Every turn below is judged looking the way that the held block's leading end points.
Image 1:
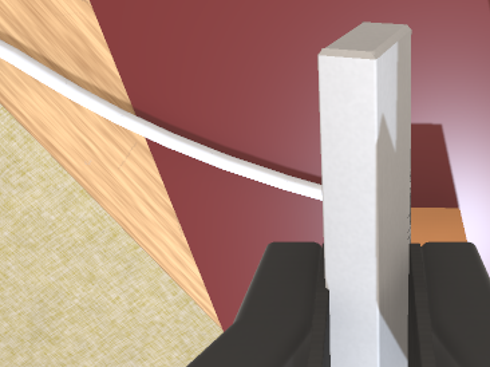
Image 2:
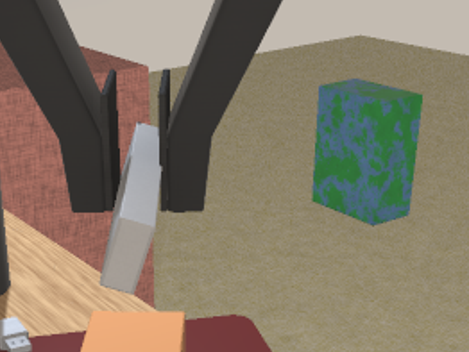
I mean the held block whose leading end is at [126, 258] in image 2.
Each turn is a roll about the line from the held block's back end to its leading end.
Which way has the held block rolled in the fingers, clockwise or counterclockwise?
Counterclockwise

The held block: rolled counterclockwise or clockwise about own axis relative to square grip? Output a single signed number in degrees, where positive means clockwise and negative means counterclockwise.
-18
